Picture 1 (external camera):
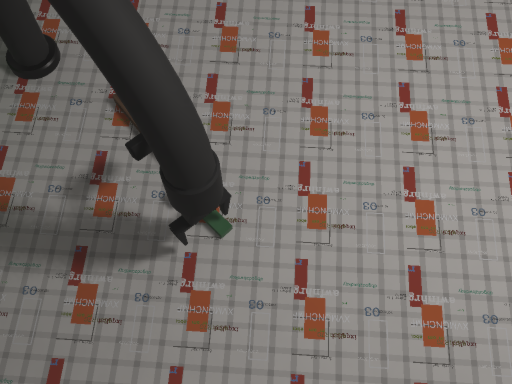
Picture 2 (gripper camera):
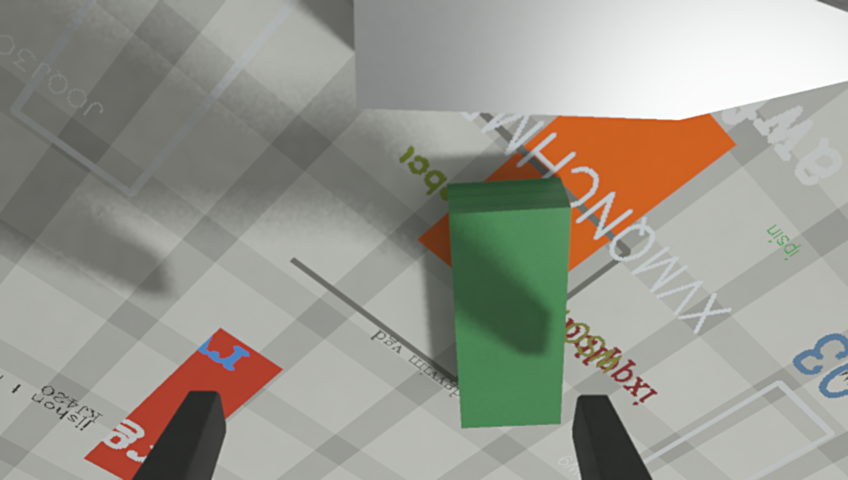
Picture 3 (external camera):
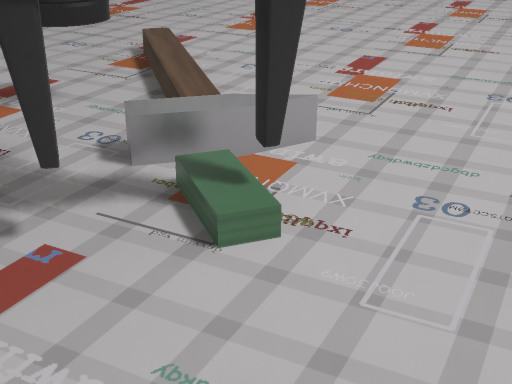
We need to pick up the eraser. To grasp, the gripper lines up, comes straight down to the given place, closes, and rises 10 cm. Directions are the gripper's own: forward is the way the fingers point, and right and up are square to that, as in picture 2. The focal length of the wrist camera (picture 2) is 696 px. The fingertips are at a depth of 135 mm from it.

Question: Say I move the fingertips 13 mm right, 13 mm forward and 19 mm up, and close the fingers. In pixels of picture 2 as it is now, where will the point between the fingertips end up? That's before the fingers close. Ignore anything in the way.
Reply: [468, 292]

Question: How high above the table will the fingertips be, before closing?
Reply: 15 mm

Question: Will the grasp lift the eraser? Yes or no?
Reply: No

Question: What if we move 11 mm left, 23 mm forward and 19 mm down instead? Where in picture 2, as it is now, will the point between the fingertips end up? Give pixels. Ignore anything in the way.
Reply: [358, 396]

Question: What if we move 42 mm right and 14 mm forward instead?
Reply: [601, 363]
